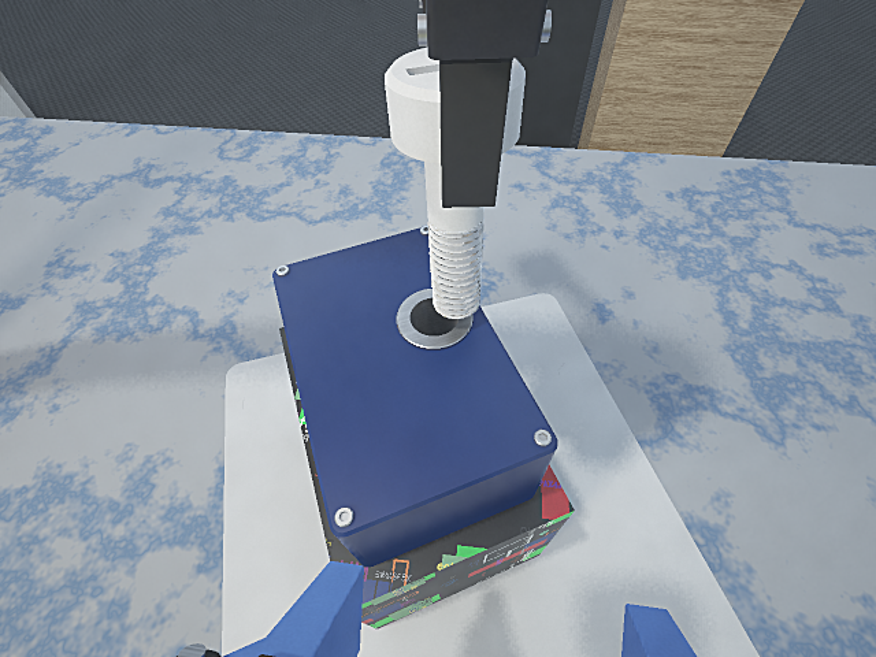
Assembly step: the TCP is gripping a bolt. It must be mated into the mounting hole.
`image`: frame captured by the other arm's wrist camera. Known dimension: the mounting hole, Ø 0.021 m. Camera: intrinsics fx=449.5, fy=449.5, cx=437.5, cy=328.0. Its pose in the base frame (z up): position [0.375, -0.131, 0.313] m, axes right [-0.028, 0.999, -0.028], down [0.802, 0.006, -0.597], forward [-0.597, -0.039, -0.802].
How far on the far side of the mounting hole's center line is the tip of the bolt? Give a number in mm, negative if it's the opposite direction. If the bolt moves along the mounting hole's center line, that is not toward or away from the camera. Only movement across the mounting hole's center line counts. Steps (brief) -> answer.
Tip at (456, 302), mounting hole at (434, 316)
Gap along the axis ≈ 7.0 mm
Pushed straight in, it lands at (456, 313)
Its miss has a component of 2.5 px further from the camera
Scale that way ≈ 1.83 px/mm
Offset = 2.5 / 1.83 = 1.4 mm
Answer: 1.4
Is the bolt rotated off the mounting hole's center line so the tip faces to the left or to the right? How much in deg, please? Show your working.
Tip at (456, 302)
30 mm back along its center line: (456, 245)
If it were straight, that would be at (456, 249)
The difference has a component of 0.7 px to the left
At about 2.74 px/mm, that's 0.7 / 2.74 = 0.3 mm
Its tail end leans asin(0.3 / 30) = 1° that way, so its tip points to the right
Answer: Right, 1 deg
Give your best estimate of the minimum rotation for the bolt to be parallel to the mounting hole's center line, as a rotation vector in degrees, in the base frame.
[-1, 5, 0]
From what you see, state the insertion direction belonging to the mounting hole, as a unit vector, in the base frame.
[0.00, 0.00, -1.00]
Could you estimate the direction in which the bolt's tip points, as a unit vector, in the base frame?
[0.08, 0.01, -1.00]
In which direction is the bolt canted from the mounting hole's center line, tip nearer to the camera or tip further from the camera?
Nearer
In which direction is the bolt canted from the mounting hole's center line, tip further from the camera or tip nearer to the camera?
Nearer
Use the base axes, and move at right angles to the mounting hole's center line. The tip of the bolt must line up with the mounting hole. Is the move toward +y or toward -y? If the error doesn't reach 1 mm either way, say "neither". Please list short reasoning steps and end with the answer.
Move to the right ≈ -9.5 mm, along [-0.04, 1.00, 0.00]
Move further from the camera ≈ -1.4 mm, along [-1.00, -0.04, 0.00]
y: -9.5 × 1.0 + -1.4 × -0.04 = -9.4 mm
Answer: -y
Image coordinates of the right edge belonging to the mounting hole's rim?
(458, 315)
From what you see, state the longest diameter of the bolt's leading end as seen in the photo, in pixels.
43 px
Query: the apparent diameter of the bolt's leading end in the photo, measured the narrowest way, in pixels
31 px
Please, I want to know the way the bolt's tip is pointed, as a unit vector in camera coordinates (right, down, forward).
[0.04, 0.66, 0.75]
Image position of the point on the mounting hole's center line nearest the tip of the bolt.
(433, 305)
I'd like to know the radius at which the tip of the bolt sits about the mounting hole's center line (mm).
9.6 mm
